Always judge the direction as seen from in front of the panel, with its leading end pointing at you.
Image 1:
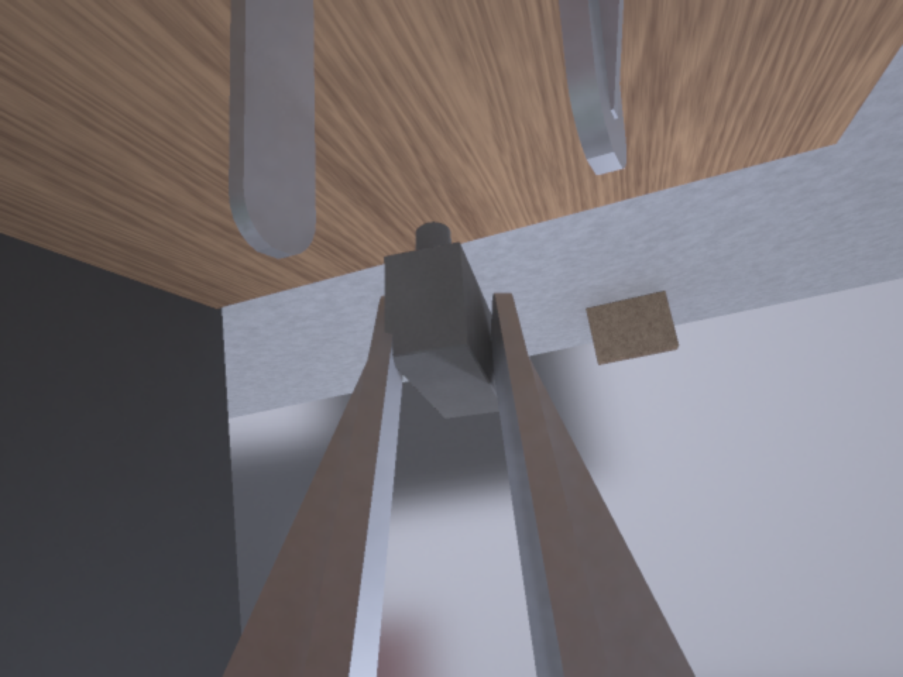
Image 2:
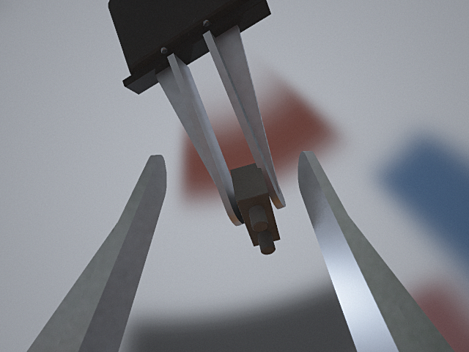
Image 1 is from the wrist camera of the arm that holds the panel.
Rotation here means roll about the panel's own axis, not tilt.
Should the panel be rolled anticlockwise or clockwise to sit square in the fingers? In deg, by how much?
Anticlockwise, 14°

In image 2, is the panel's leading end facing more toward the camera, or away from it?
Toward
